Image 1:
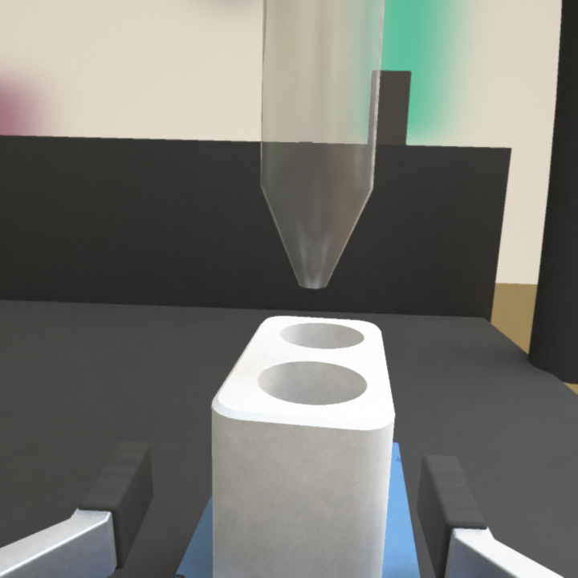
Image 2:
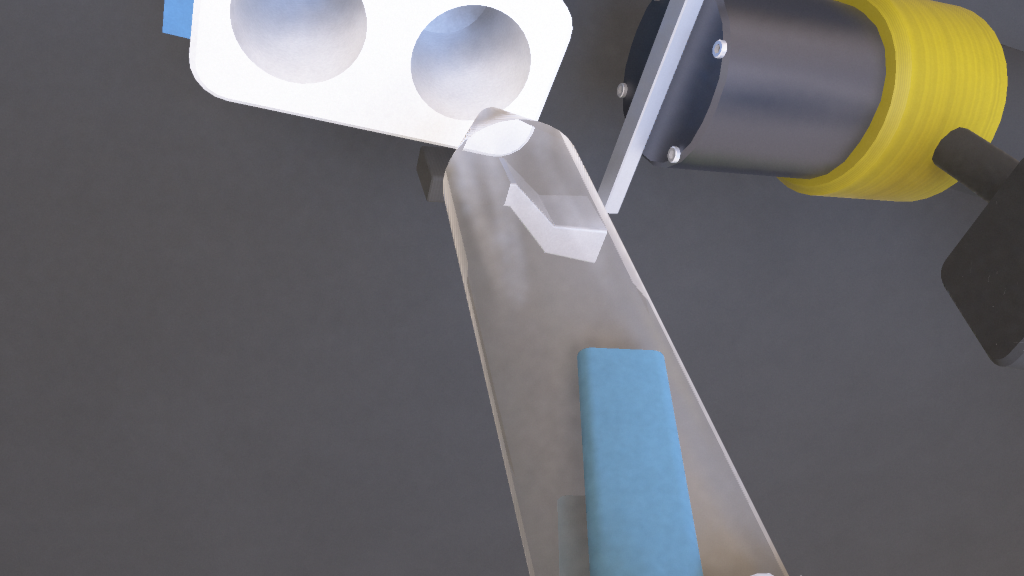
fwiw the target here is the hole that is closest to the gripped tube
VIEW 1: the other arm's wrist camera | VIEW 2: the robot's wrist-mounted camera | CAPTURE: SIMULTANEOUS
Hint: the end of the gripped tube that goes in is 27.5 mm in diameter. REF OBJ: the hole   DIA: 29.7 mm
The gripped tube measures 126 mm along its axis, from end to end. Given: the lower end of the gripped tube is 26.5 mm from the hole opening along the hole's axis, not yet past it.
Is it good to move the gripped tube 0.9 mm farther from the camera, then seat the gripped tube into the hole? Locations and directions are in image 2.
No. That move goes the wrong way. Shift the gripped tube 0.9 mm closer to the camera. Then guide it straight in.
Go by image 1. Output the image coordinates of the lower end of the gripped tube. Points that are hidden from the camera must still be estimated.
(312, 285)
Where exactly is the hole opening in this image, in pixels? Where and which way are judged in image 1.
(312, 380)
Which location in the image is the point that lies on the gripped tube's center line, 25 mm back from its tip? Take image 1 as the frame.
(316, 186)
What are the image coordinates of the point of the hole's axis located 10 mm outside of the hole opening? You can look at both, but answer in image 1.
(313, 345)
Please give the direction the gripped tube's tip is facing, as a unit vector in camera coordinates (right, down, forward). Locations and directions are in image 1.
[-0.03, 0.97, 0.23]
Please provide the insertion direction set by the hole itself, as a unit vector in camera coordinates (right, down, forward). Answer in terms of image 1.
[-0.03, 0.97, 0.22]
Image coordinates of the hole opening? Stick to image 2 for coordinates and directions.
(471, 65)
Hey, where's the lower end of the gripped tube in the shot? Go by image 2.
(490, 121)
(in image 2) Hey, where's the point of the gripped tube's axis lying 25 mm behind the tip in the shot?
(513, 183)
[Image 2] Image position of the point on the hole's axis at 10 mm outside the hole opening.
(478, 84)
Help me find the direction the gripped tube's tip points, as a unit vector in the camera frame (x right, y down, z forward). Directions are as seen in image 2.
[-0.19, -0.65, 0.74]
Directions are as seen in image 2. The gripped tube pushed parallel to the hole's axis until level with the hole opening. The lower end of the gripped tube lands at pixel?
(472, 69)
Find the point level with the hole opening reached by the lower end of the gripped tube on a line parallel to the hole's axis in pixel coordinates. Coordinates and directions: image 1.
(309, 381)
